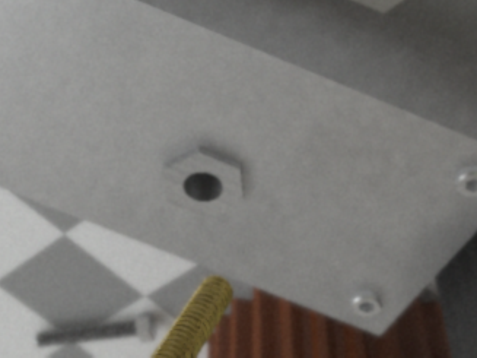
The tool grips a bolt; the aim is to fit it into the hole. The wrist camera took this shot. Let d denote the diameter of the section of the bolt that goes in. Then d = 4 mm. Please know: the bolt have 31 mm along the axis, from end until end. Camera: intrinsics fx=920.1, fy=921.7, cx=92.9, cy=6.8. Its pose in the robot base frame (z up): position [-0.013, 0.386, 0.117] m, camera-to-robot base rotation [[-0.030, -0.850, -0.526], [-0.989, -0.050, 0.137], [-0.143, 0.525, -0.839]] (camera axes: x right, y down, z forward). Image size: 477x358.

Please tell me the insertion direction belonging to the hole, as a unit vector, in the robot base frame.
[0.00, 0.00, -1.00]
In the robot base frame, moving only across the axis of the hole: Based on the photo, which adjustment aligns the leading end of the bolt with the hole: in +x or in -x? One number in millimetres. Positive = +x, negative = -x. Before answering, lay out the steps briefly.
Move right ≈ -2.5 mm, along [0.00, -1.00, 0.00]
Move away from the camera ≈ 0.4 mm, along [-1.00, 0.00, 0.00]
x: -2.5 × 0.0 + 0.4 × -1.0 = -0.4 mm
=> -0.4
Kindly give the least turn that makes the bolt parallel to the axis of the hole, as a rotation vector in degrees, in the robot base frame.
[18, -17, 0]
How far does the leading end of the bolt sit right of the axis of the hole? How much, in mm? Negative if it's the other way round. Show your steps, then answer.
Tip at (218, 289), hole at (202, 187)
Gap along the axis ≈ 17.5 mm
Pushed straight in, it lands at (222, 186)
Its miss has a component of 19.1 px right
Scale that way ≈ 7.6 px/mm
Offset = 19.1 / 7.6 = 2.5 mm
=> 2.5
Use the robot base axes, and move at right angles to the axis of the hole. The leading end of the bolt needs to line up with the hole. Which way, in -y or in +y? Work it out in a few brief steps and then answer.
Move right ≈ -2.5 mm, along [0.00, -1.00, 0.00]
Move away from the camera ≈ 0.4 mm, along [-1.00, 0.00, 0.00]
y: -2.5 × -1.0 + 0.4 × 0.0 = 2.5 mm
=> +y
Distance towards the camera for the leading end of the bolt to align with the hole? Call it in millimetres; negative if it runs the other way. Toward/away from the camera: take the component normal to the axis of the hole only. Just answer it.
-0.4
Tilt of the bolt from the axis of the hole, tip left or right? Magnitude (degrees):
18° right
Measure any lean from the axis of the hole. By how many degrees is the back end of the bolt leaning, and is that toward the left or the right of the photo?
18°, toward the left.
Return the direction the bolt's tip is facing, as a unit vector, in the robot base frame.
[-0.29, -0.30, -0.91]
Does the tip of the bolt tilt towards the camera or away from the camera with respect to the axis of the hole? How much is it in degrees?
18° away
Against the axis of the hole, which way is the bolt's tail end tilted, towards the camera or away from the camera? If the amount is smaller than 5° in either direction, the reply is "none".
Towards
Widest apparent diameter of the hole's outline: 40 px
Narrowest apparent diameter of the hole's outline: 30 px
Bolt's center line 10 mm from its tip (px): (188, 334)
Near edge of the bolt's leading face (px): (220, 275)
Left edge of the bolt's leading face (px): (202, 285)
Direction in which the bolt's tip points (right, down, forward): [0.44, -0.22, 0.87]
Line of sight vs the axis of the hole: 43°
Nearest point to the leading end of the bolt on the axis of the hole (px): (196, 289)
